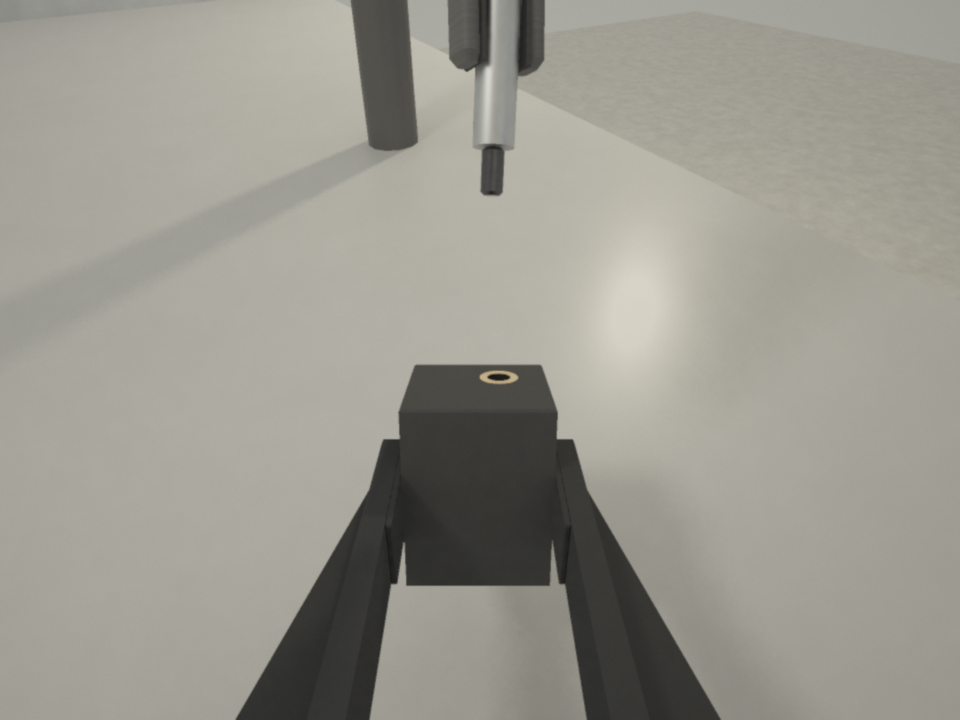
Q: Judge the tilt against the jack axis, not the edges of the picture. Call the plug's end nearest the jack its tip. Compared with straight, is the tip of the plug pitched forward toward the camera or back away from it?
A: The tip is pitched forward toward the camera.
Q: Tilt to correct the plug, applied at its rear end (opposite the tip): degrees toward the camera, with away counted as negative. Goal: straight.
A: 7°
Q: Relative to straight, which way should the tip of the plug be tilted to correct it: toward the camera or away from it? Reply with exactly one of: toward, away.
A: away
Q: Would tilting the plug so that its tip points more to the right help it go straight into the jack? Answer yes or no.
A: yes
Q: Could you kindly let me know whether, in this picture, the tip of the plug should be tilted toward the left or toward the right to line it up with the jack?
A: The tip should be tilted toward the right.
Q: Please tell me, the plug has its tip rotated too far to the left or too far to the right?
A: Too far to the left.
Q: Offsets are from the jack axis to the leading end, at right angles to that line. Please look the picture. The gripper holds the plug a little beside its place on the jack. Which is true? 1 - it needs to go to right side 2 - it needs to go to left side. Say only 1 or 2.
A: 1
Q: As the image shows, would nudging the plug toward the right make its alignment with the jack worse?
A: No
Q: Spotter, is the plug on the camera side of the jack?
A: No
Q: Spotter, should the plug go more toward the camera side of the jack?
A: Yes
